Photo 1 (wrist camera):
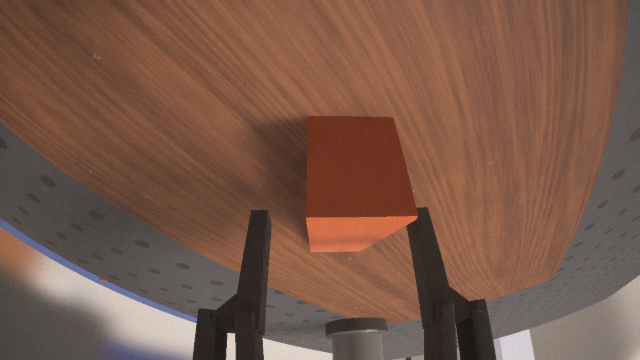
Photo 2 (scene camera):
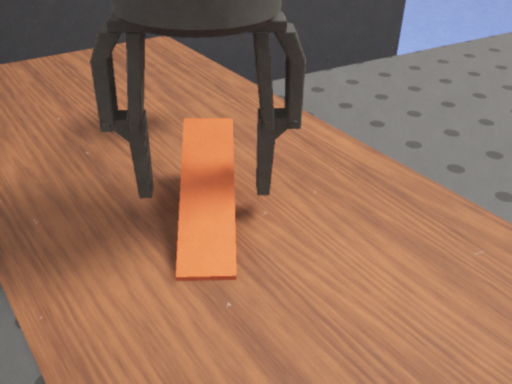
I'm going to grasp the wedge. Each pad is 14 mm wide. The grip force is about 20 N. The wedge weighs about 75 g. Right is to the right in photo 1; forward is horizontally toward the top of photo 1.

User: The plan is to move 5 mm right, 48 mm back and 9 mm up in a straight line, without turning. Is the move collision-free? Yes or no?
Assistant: Yes
